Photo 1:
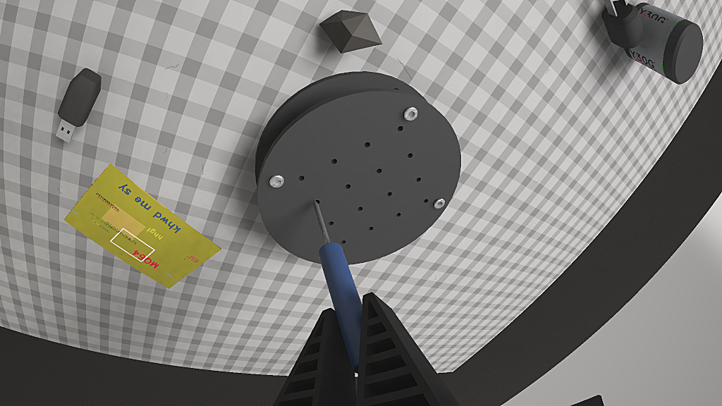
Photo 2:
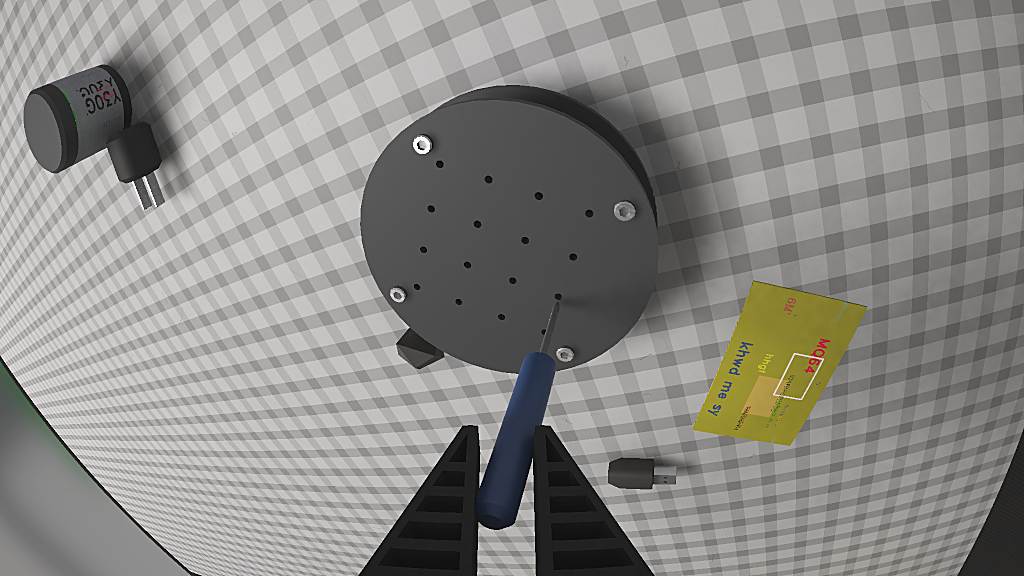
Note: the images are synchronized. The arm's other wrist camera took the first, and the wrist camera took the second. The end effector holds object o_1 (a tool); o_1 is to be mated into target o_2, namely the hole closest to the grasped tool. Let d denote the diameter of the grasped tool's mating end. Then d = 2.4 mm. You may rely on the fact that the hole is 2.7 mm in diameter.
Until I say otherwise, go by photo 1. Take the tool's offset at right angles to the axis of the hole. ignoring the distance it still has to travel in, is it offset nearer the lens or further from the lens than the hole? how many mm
nearer the lens, 1.8 mm
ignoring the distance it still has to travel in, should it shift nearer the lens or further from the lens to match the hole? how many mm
further from the lens, 1.8 mm
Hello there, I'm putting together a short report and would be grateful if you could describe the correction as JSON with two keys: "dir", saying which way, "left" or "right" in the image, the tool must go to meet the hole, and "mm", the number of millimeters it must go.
{"dir": "right", "mm": 1.0}
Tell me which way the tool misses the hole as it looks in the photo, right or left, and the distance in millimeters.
Left, 1.0 millimeters
